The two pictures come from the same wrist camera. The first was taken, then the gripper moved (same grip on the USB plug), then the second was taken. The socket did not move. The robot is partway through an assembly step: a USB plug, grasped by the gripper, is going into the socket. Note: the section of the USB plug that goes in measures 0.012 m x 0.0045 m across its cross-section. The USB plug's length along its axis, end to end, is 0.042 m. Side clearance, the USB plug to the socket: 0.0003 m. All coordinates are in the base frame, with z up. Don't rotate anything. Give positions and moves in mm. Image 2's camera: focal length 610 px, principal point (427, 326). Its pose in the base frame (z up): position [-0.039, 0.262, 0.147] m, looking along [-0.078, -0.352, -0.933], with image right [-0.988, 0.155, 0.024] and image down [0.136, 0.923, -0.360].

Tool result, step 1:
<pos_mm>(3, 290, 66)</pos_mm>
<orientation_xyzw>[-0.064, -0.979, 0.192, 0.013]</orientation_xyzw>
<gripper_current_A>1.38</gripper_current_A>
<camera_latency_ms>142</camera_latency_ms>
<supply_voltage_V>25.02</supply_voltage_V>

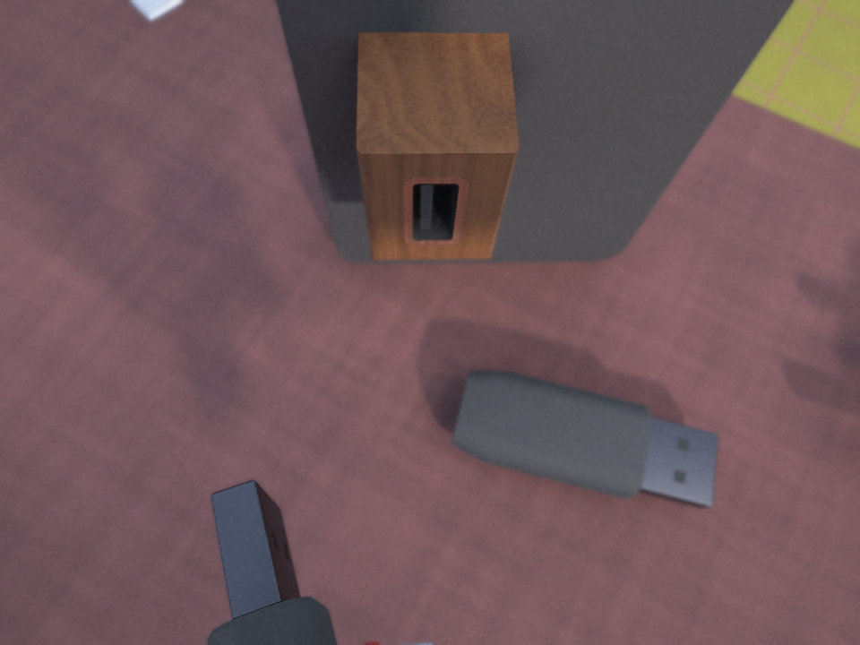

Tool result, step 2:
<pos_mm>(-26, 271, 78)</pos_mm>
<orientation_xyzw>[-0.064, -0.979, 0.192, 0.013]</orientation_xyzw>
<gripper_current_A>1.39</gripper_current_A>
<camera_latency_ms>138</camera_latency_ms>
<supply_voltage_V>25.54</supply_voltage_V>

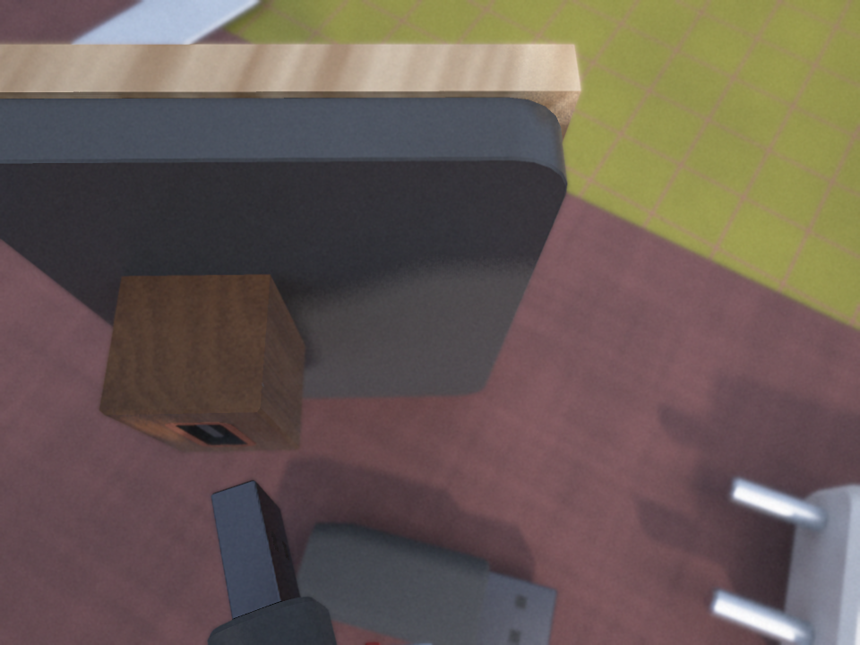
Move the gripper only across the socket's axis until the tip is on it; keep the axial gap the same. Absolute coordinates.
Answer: (-20, 270, 72)
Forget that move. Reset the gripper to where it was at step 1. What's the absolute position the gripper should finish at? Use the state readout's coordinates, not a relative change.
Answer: (3, 290, 66)
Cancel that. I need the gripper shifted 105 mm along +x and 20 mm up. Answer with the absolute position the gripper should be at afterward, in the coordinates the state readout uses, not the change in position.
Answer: (79, 271, 98)
